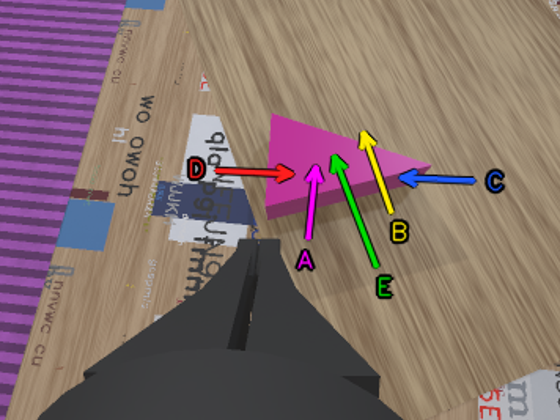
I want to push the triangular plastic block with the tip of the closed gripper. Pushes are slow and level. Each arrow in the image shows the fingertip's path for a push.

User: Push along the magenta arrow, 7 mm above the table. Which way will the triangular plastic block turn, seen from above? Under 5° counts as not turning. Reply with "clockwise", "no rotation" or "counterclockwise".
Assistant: clockwise
